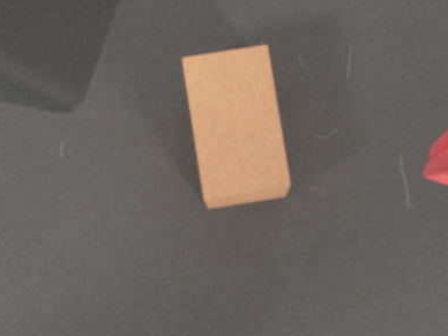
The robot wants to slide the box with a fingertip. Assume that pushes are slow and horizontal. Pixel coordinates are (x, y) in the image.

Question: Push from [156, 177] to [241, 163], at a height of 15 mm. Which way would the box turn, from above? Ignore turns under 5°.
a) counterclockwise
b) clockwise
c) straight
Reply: a
